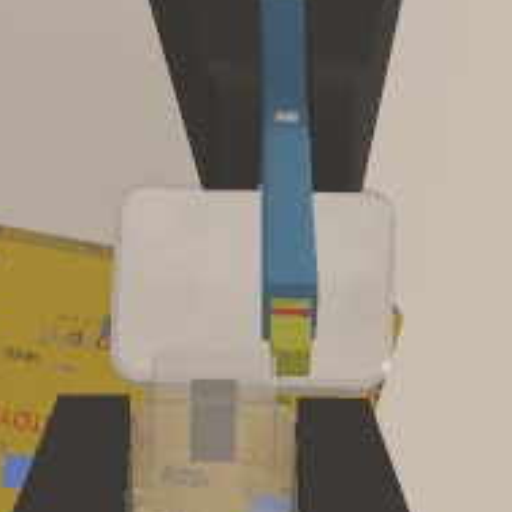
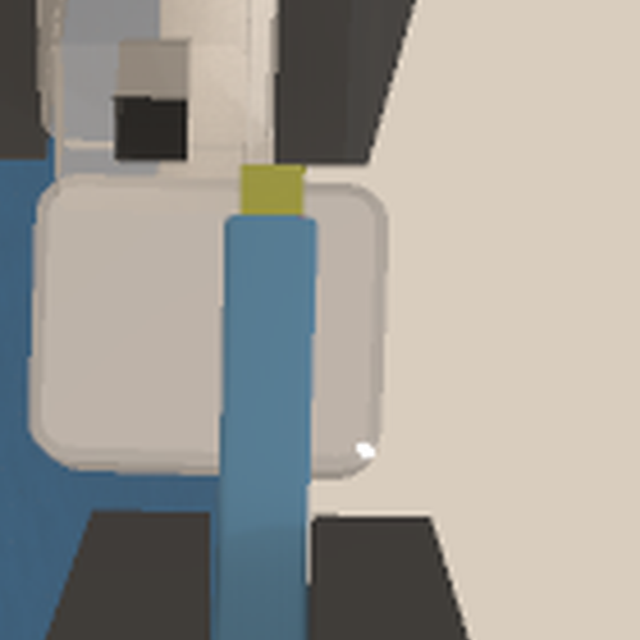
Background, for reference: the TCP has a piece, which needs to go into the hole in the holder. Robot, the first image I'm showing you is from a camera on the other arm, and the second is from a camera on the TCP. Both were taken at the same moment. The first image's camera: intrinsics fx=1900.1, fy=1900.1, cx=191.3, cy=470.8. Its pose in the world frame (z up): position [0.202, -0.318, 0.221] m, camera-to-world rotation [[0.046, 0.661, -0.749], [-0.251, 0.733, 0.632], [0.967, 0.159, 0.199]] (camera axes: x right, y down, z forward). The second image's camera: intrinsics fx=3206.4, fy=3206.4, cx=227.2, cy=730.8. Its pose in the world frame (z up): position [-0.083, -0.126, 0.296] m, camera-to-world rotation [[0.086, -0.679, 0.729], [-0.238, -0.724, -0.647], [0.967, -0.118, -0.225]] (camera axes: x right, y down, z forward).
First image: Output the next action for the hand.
Swing the piece's tail end 8° away from the camera, pivoting on its tip. Move the piece 7 mm left and 2 mm away from the camera. Then push it straight in.
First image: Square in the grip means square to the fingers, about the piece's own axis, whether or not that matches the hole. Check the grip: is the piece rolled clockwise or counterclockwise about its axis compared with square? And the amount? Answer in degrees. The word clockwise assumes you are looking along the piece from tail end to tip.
0°
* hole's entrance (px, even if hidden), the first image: (213, 397)
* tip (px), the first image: (291, 363)
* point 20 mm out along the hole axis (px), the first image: (215, 270)
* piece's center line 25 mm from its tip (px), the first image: (285, 182)
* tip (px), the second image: (272, 188)
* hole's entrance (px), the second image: (150, 129)
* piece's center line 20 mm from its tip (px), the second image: (265, 442)
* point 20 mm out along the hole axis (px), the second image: (135, 336)
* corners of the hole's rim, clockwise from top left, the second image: (114, 98), (186, 99), (186, 160), (115, 159)
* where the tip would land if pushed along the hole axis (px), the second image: (273, 166)
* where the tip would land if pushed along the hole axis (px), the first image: (291, 379)
